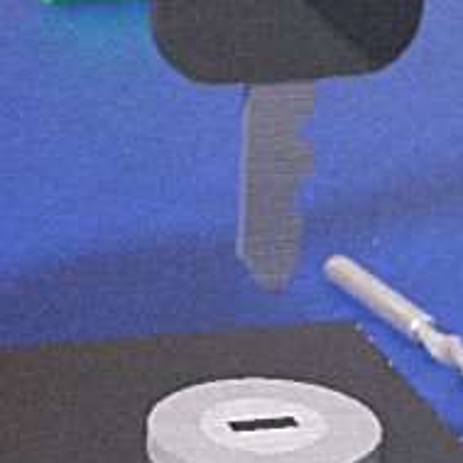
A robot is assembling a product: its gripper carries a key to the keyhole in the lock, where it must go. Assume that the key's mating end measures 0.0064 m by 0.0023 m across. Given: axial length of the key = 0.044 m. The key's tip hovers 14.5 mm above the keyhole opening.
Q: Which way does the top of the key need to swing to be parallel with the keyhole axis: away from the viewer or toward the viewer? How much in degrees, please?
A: 0°
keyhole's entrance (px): (263, 424)
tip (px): (270, 284)
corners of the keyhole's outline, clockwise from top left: (226, 421), (292, 416), (300, 427), (233, 432)
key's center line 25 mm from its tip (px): (286, 17)
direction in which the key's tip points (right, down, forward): [0.03, 0.88, 0.47]
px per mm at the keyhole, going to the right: 10.2
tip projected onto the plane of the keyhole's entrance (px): (263, 421)
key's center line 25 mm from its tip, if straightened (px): (286, 17)
